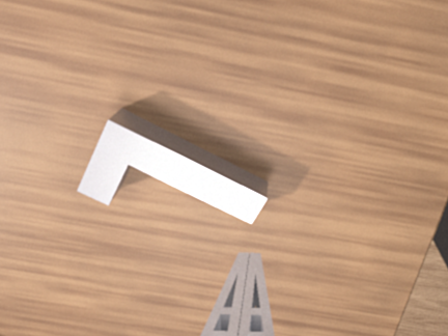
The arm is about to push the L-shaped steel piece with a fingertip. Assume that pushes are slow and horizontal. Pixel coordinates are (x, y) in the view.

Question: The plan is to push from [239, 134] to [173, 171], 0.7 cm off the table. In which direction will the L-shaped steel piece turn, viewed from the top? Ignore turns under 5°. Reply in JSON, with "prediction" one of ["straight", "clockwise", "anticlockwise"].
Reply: {"prediction": "clockwise"}
